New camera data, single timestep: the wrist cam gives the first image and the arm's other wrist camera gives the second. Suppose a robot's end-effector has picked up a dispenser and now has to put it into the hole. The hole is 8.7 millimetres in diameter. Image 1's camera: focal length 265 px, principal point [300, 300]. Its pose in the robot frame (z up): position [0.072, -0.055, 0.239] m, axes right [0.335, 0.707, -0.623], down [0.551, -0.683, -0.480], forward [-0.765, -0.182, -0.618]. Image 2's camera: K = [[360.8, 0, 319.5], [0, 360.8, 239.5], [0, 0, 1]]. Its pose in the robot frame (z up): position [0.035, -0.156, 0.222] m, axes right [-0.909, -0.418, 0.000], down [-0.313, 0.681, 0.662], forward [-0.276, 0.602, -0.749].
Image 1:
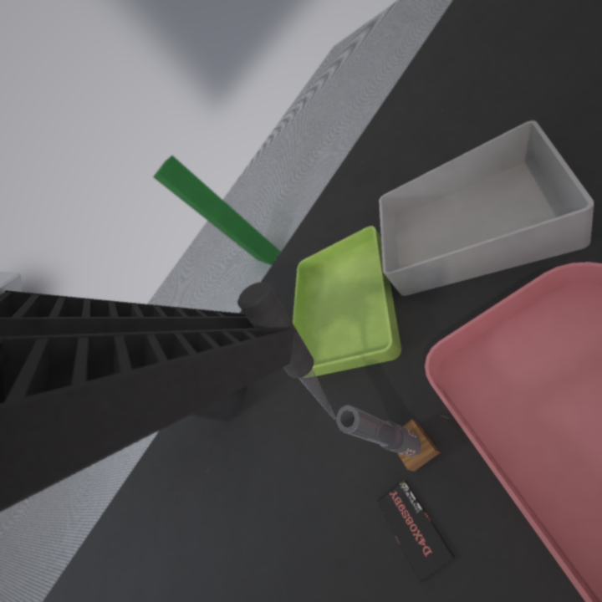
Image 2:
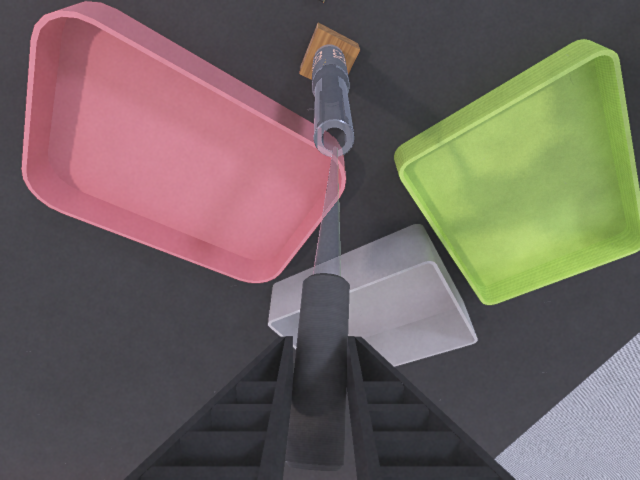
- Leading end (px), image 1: [334, 418]
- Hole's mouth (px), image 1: [347, 418]
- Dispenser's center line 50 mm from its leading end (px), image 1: [297, 360]
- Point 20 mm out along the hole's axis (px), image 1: [326, 410]
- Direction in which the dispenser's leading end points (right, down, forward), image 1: [0.37, 0.72, 0.58]
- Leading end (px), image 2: [335, 148]
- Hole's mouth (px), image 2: [334, 139]
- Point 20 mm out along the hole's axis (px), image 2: [335, 169]
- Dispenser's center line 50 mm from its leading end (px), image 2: [325, 295]
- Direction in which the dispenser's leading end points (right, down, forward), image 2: [0.07, -0.87, 0.48]
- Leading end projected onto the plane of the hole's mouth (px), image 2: [334, 133]
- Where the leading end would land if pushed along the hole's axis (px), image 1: [345, 422]
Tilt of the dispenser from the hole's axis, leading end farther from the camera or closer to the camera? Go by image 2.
Closer
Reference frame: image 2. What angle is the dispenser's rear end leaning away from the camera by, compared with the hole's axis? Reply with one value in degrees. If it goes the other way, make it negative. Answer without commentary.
19
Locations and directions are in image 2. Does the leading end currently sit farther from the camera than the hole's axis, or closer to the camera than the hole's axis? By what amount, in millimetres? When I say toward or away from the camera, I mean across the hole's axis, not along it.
Closer, 2.1 mm
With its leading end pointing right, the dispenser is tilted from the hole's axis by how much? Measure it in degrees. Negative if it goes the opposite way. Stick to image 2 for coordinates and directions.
6
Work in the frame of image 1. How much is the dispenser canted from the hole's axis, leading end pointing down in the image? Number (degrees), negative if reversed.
18
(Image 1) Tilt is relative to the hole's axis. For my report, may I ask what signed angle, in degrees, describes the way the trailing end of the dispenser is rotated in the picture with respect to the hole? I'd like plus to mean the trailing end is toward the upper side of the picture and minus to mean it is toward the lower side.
+18°
